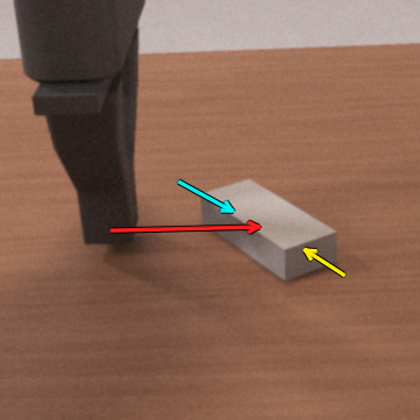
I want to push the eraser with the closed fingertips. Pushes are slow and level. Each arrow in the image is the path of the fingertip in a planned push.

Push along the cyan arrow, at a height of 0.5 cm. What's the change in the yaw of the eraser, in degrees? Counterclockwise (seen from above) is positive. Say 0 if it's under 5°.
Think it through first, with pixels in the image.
The push goes from [179, 182] to [232, 210].
In the image, it goes mostly right.
The center of mass is at [266, 226].
The push's line passes through the center of mass.
Pushing right, through the center of mass, slides it with almost no turn.
Answer: 0
